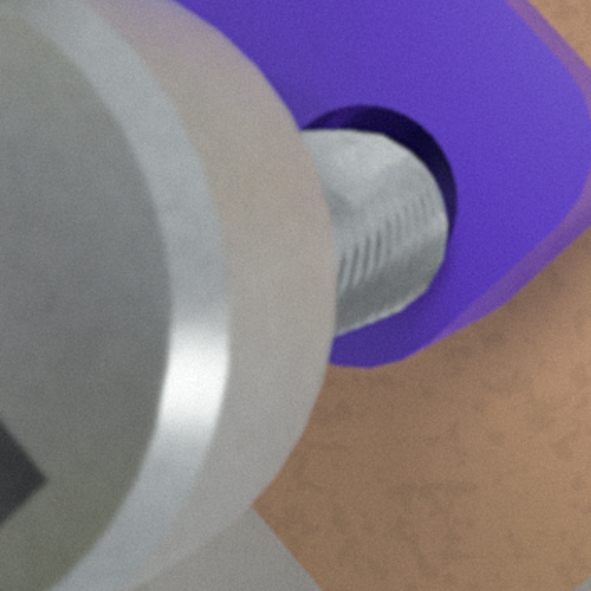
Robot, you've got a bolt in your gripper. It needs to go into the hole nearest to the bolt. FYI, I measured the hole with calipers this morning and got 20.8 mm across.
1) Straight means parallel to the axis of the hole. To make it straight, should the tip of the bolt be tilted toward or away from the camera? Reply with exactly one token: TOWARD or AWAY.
AWAY

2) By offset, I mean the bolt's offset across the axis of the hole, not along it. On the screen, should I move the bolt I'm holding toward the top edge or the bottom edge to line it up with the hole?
top
